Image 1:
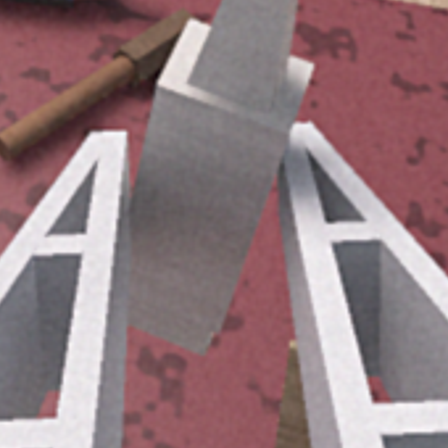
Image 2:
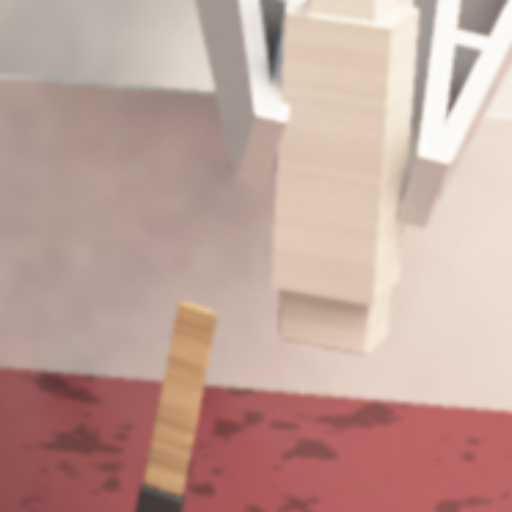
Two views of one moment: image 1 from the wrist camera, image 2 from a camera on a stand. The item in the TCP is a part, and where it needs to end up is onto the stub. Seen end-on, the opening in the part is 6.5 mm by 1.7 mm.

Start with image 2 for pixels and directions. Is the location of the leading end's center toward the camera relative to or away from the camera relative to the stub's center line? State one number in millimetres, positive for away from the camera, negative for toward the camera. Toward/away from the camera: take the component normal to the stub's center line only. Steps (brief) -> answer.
Image 2: leading end at (332, 336), stub at (198, 306)
Image 1: leading end at (168, 309), stub at (311, 348)
Let g be the gap along the axis, d the offset away from image 2's camera, and s the offset to the right in image 2
s ≈ 20.2 mm
In image 2 it looks -0.6 mm out along the axis: 0.91 g + 0.42 d - 0.01 s = -0.6
In image 1 it looks 0.5 mm out along the axis: 0.55 g - 0.82 d - 0.18 s = 0.5
Solving: g = 1.4 mm, d = -4.1 mm
Final answer: -4.1

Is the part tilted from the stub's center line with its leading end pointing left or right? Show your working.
Leading end at (332, 336)
50 mm back along its center line: (352, 5)
If it were straight, that would be at (402, 17)
The difference has a component of 50.9 px left
At about 7.22 px/mm, that's 50.9 / 7.22 = 7.0 mm
Its rear end leans asin(7.0 / 50) = 8° that way, so its leading end points right
Final answer: right

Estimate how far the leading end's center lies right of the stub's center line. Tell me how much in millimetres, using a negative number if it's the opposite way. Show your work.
Leading end at (332, 336), stub at (198, 306)
Gap along the axis ≈ 1.5 mm
Pushed straight on, it lands at (330, 345)
Its miss has a component of 137.2 px right
Scale that way ≈ 6.79 px/mm
Offset = 137.2 / 6.79 = 20.2 mm
Final answer: 20.2

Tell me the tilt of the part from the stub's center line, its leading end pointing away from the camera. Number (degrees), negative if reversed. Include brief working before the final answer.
If it were straight, the part would be seen about 65° from end-on
It's seen about 68° from end-on
Its rear end leans 68 - 65 = 3° away from the camera, so its leading end points toward the camera
Final answer: -3

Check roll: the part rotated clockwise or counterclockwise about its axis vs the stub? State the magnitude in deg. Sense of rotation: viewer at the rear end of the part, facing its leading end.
3 degrees clockwise

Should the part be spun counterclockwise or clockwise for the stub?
Counterclockwise

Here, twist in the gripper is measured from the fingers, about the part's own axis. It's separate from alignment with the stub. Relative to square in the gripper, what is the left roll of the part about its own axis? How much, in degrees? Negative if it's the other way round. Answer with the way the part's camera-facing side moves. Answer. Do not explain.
20
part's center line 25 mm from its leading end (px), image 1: (199, 202)
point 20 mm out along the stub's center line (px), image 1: (326, 257)
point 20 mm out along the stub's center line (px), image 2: (222, 184)
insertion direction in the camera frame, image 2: [-0.15, 0.89, 0.43]
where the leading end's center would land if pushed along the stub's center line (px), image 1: (167, 316)

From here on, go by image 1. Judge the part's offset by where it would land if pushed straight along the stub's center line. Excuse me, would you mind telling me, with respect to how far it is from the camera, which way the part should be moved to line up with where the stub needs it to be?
Nearer the camera

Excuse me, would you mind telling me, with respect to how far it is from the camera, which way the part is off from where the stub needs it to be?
Too far from the camera

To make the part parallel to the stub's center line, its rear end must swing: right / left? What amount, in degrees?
8 degrees left

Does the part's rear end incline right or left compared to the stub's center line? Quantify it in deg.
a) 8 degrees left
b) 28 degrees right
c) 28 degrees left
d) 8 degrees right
d
